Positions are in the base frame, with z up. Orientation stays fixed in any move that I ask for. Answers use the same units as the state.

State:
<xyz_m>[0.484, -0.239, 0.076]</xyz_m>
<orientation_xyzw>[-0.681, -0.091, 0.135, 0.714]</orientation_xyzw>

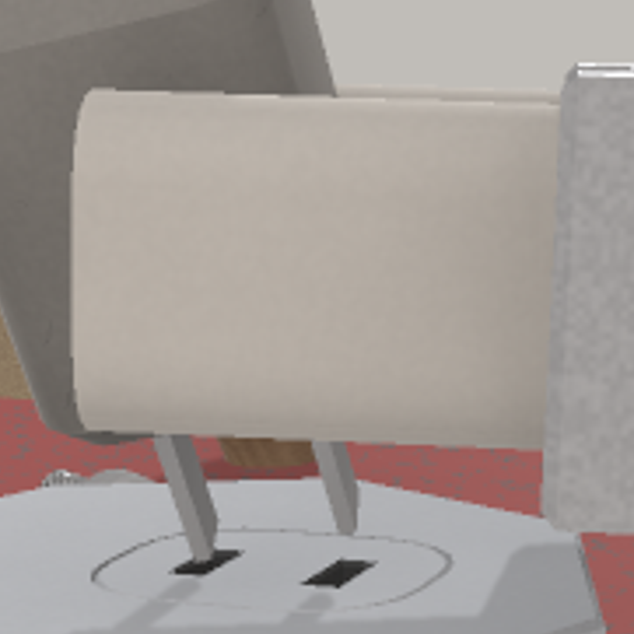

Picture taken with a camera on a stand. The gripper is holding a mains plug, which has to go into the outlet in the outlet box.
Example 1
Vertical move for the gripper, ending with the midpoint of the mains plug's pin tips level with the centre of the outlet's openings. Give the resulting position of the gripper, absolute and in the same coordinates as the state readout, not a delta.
[0.484, -0.239, 0.073]
